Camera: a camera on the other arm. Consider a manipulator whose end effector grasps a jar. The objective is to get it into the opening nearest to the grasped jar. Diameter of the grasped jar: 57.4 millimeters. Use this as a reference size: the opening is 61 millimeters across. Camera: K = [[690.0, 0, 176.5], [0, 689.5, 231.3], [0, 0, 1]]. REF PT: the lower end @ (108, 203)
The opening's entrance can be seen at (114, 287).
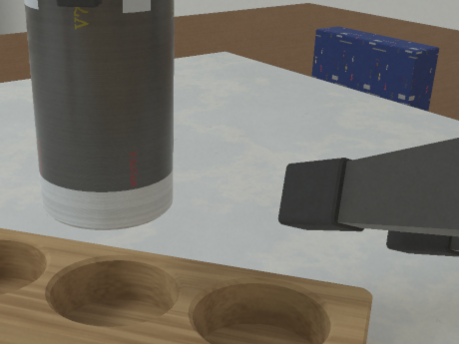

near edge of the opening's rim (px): (116, 324)
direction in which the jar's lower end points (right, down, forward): [-0.01, 0.89, 0.45]
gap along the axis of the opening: 43.4 mm
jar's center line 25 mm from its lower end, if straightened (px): (106, 150)
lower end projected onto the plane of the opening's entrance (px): (111, 287)
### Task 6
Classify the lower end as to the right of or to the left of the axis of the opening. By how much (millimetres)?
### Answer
left, 1.5 mm
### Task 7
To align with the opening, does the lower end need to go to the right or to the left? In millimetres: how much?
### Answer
right, 1.5 mm
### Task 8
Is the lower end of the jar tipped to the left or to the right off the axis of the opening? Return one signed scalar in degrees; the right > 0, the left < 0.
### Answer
0
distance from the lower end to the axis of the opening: 1.6 mm
